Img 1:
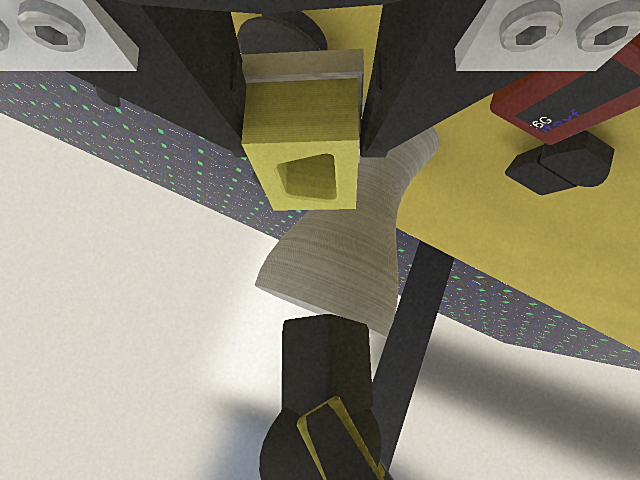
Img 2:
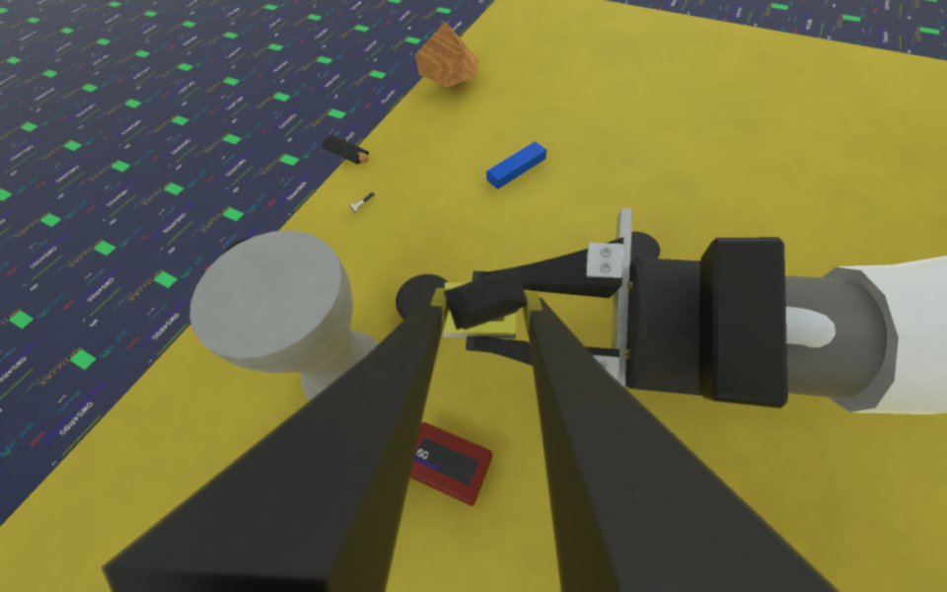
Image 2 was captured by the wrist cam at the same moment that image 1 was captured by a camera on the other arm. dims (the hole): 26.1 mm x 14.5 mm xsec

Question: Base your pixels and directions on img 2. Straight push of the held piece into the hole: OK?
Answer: Not yet. Roll the held piece 20 degrees clockwise, as seen from its tail end. Shift the held piece 2.8 mm left and 4.8 mm up in the image. Then guide it straight in.
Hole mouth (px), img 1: (308,181)
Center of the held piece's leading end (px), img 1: (324,321)
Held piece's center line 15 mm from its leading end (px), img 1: (326,393)
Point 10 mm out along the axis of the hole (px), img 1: (307,216)
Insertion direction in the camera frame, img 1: [0.01, -0.95, 0.32]
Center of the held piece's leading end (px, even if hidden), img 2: (485,306)
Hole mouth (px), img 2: (479,307)
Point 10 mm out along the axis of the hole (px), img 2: (479,304)
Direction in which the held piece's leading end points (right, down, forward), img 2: [0.00, 0.13, 0.99]
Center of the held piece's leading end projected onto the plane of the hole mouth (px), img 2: (485,316)
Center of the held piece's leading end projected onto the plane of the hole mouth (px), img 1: (325,176)
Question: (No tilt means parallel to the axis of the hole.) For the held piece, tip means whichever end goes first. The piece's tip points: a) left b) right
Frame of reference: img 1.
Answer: a
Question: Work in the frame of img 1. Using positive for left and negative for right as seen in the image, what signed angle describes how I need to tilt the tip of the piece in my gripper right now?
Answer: -2°
